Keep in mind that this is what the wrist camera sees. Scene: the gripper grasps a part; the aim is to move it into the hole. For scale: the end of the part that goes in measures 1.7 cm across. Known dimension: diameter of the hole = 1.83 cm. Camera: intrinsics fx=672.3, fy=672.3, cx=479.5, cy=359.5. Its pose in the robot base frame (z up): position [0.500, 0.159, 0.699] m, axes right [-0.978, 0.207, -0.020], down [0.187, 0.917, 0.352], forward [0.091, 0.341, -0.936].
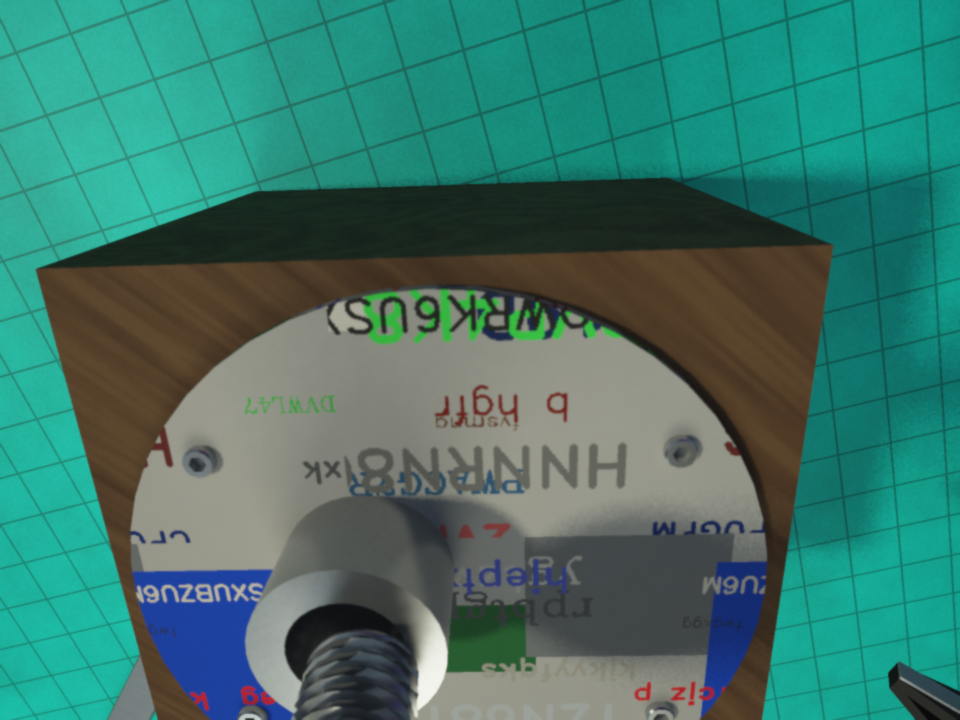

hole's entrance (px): [346, 653]
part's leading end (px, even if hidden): [363, 670]
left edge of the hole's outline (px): [285, 640]
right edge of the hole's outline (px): [406, 666]
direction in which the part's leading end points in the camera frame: [-0.03, -0.36, 0.93]
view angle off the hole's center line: 45.5 degrees

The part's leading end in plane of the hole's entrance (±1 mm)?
yes
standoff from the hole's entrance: 0.6 mm
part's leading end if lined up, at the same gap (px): [345, 656]
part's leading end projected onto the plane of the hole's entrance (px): [363, 667]

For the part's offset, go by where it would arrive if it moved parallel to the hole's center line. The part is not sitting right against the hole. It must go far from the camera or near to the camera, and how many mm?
Near to the camera, by 1.9 mm.

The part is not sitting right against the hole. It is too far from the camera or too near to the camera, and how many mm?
Too far from the camera, by 1.9 mm.

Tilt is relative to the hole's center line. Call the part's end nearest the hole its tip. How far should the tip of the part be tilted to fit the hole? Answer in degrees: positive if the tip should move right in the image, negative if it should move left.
+3.1°

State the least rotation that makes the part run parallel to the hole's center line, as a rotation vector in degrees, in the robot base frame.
[1, 3, 0]

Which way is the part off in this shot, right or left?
It's off to the right.

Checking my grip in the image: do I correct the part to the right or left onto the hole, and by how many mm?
Left, 3.0 mm

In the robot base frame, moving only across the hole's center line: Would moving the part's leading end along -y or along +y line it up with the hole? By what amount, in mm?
3.1 mm -y

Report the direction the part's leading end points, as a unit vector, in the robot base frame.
[0.05, -0.02, -1.00]

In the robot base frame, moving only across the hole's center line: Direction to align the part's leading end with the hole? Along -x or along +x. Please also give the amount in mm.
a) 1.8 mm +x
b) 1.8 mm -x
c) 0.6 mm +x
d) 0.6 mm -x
a
